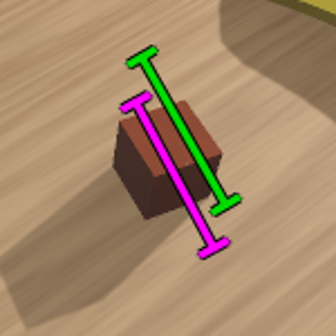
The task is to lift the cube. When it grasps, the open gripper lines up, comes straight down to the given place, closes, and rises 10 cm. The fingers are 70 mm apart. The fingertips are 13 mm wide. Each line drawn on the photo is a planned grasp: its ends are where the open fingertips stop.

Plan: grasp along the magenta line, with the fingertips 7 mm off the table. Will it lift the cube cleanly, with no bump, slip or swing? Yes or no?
Yes
